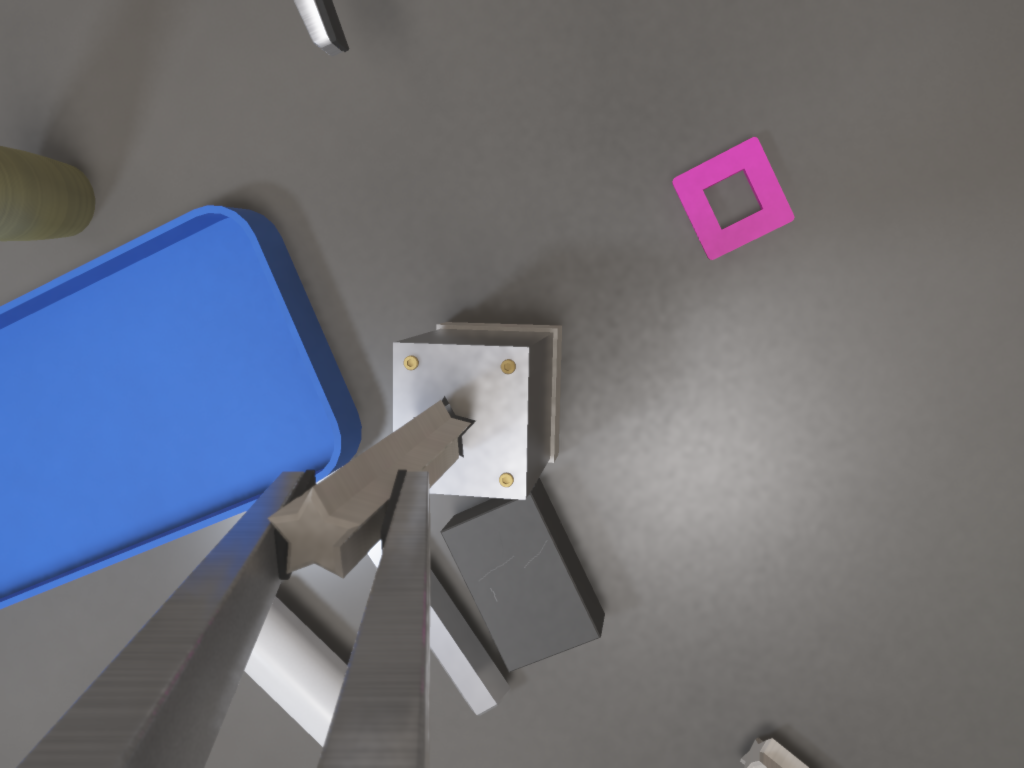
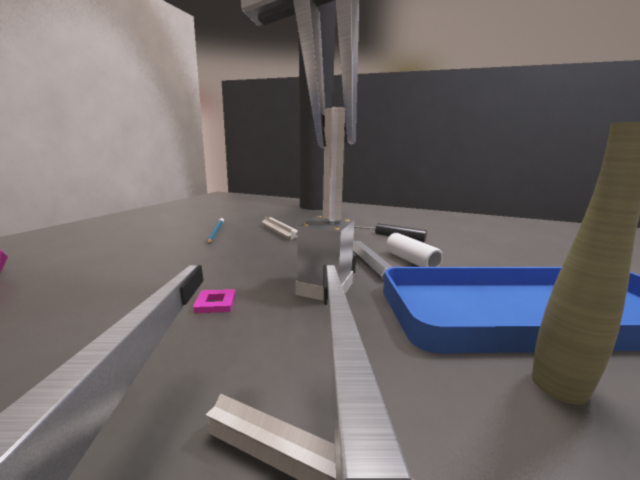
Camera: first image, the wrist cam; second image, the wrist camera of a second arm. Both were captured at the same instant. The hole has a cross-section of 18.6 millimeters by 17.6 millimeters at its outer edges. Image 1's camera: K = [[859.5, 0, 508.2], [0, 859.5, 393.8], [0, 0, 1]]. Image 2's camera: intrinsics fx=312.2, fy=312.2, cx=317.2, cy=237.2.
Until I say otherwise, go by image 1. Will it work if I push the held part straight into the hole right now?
Yes. It's lined up and straight, so push it straight in.
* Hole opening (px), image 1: (444, 429)
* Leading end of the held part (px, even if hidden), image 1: (441, 430)
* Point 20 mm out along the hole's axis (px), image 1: (425, 444)
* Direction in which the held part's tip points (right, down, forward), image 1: [0.17, -0.16, 0.97]
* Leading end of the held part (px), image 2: (332, 219)
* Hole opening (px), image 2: (332, 222)
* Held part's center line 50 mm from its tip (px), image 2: (334, 162)
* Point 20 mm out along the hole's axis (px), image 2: (333, 200)
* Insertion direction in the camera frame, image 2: [-0.02, 0.96, 0.29]
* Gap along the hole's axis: 3.2 mm
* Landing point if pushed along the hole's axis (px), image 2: (332, 222)
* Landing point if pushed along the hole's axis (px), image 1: (444, 428)
